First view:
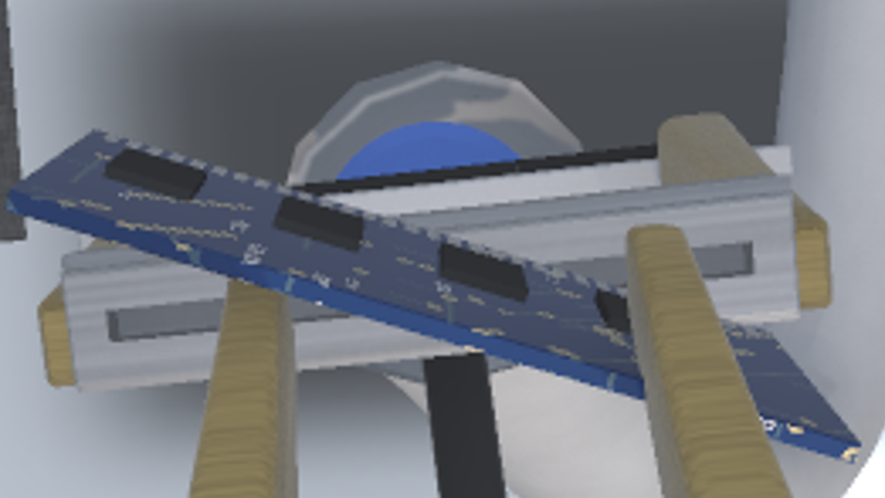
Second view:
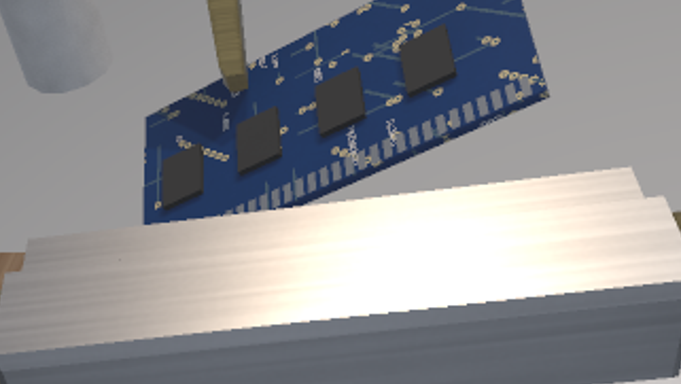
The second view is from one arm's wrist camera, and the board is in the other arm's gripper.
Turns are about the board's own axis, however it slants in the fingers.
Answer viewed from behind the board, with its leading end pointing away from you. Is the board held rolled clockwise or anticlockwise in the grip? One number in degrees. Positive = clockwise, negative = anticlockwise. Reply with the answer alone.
23.2
